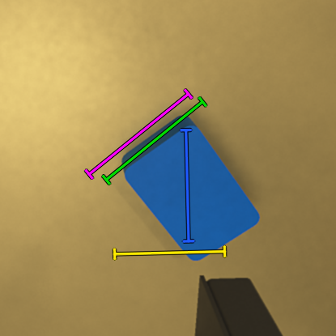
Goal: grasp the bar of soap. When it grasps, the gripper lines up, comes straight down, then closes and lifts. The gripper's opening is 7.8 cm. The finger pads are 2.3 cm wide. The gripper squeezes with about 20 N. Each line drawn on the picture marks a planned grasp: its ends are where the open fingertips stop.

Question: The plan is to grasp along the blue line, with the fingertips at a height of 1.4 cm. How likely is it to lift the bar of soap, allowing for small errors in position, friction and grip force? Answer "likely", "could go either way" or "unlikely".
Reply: unlikely
